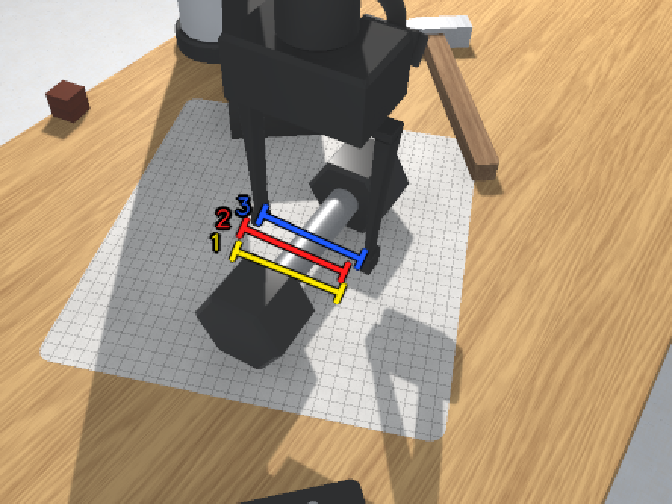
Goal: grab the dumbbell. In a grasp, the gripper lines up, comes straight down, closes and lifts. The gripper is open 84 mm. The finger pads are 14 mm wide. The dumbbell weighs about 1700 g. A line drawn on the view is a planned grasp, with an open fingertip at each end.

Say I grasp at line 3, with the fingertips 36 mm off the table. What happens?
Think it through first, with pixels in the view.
Open fingertips: (262, 214) and (361, 259)
Way in: clear.
The fingers overlap it by 6 mm from their tips.
They meet a corner or a slope.
That's too steep for friction to hold.
Answer: It slips out of the fingers as they lift.
